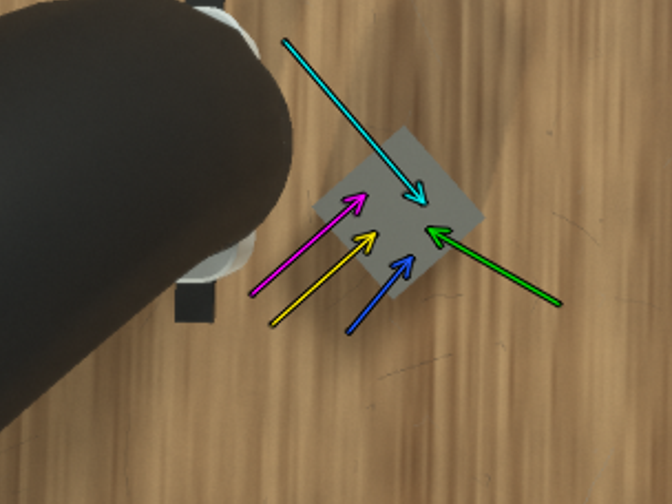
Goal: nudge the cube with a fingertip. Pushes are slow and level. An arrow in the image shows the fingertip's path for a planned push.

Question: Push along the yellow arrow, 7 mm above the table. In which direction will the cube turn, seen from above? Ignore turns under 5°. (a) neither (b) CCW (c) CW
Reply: a
